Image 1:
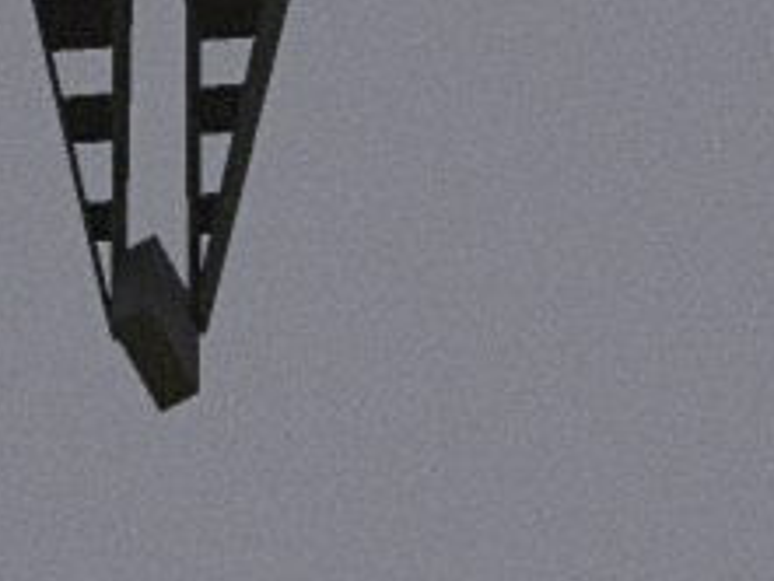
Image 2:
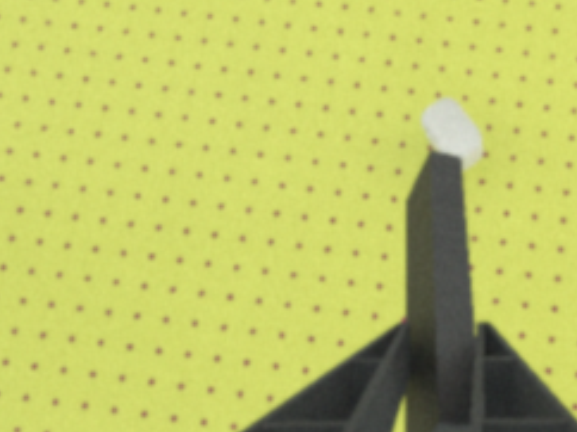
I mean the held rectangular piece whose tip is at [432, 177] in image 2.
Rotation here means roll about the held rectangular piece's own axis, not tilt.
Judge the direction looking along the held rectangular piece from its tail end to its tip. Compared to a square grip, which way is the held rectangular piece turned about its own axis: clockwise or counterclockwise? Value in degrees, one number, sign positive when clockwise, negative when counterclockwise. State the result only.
23
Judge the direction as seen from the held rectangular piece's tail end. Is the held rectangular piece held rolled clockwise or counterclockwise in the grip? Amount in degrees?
23° clockwise
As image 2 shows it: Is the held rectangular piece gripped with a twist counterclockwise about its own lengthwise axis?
no
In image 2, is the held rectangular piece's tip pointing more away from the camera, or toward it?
away
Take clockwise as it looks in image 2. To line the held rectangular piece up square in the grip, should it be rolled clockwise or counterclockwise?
counterclockwise
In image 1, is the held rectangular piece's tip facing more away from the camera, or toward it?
toward
